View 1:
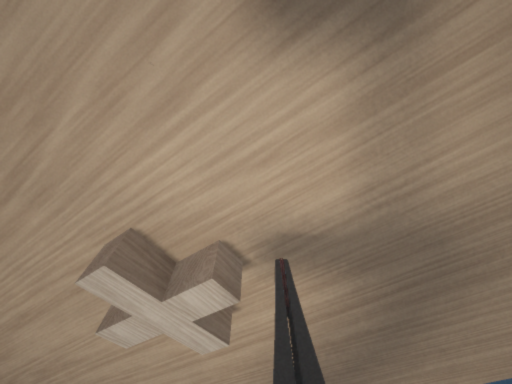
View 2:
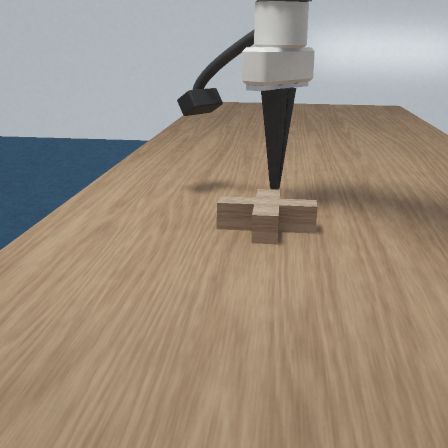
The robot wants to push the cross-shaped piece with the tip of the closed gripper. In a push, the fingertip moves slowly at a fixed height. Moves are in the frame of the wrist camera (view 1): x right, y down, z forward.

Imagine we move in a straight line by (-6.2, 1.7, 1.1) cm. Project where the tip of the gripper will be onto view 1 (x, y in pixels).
(178, 286)

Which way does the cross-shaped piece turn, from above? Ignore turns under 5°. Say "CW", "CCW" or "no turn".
CCW
